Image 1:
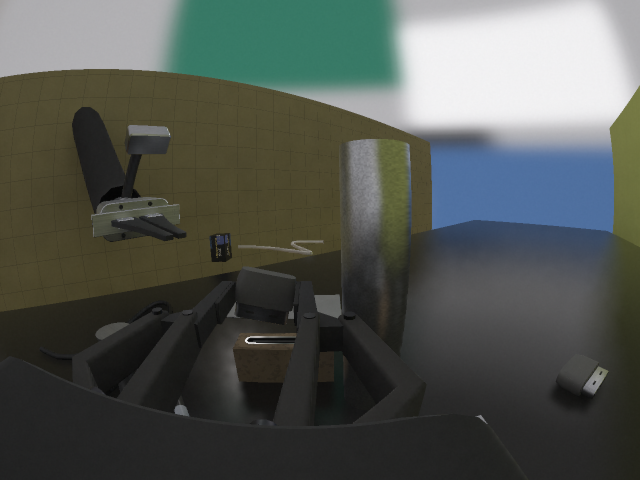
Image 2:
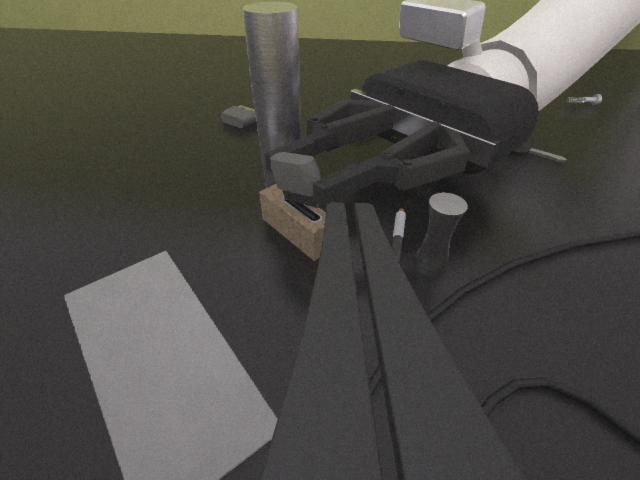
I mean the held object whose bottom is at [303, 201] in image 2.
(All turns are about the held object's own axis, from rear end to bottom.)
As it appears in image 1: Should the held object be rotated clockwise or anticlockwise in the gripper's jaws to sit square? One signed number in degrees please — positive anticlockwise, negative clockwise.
-8
